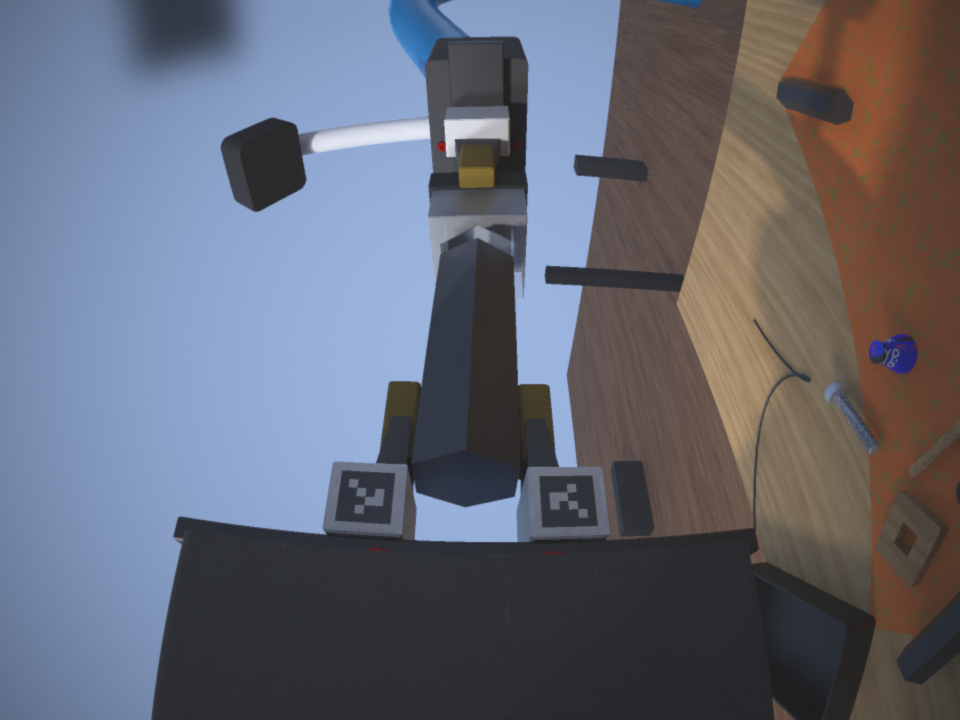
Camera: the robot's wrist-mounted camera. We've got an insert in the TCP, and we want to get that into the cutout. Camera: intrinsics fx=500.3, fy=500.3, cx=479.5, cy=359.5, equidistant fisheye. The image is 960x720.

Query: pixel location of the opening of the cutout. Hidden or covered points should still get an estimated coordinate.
[478, 260]

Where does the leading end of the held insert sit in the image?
[476, 272]

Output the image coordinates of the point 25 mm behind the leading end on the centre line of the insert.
[473, 320]

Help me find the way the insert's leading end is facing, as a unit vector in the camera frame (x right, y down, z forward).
[0.03, -0.73, 0.68]

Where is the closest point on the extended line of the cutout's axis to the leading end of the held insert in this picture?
[478, 277]

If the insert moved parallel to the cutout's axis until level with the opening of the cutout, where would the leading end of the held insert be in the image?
[476, 255]

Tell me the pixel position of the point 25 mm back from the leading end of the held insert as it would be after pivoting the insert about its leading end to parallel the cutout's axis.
[475, 320]

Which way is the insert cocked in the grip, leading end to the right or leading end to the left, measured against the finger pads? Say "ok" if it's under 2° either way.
ok

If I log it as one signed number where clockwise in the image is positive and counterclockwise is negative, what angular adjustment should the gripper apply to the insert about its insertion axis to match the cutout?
-3°

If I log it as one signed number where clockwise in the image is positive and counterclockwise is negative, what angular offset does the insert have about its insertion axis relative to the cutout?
3°

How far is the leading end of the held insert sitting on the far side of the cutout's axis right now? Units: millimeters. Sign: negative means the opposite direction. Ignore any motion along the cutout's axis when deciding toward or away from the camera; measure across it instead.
-2

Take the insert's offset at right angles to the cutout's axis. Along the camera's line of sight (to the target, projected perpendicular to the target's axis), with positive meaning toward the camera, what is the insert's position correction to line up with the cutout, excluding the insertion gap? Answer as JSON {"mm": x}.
{"mm": -2}

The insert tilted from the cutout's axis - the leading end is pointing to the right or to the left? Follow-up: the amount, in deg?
1° right
